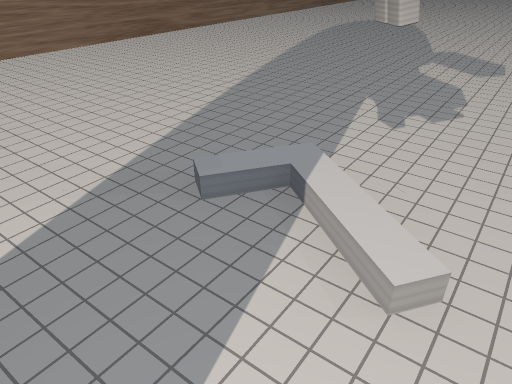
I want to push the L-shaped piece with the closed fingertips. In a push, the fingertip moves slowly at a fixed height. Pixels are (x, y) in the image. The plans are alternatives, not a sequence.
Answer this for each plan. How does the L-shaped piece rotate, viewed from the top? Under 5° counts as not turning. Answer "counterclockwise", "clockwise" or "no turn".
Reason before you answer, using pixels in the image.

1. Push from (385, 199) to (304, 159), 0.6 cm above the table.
Center of mass: (307, 195)
Looking along the push, its line passes 2.3 cm right of the center of mass.
Pushing on the right turns it counterclockwise.
Answer: counterclockwise

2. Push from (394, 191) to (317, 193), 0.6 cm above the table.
Center of mass: (307, 195)
Looking along the push, its line passes 0.1 cm right of the center of mass.
That leaves almost no lever to turn it.
Answer: no turn

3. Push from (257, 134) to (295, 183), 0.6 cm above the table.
Center of mass: (307, 195)
Looking along the push, its line passes 0.1 cm right of the center of mass.
That leaves almost no lever to turn it.
Answer: no turn

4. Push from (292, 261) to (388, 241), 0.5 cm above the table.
Center of mass: (307, 195)
Looking along the push, its line passes 3.8 cm right of the center of mass.
Pushing on the right turns it counterclockwise.
Answer: counterclockwise

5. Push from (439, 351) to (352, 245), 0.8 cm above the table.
Center of mass: (307, 195)
The line of the push goes through the center of mass.
That leaves almost no lever to turn it.
Answer: no turn
